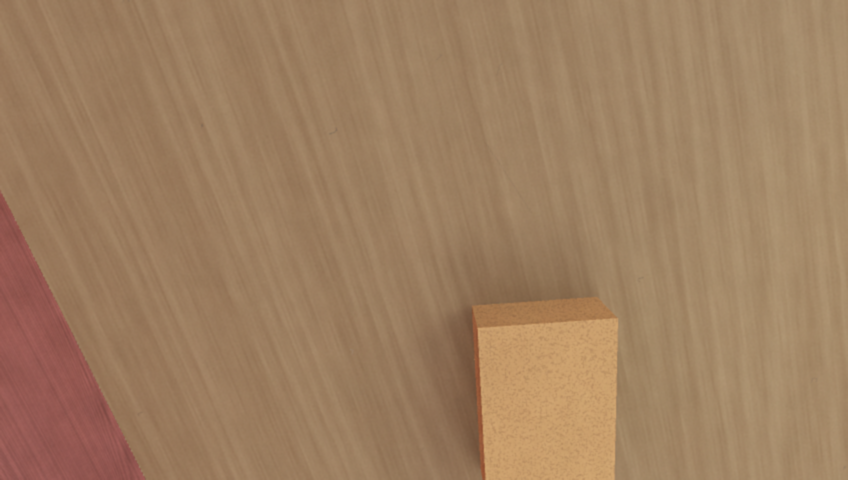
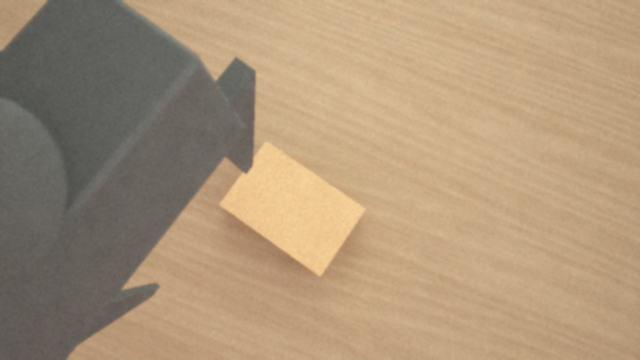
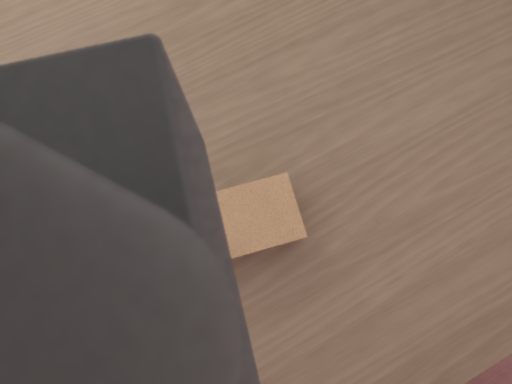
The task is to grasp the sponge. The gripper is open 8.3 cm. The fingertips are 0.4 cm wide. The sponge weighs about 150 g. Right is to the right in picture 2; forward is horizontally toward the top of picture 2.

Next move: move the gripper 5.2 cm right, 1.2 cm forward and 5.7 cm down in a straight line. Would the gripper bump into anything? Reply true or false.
false
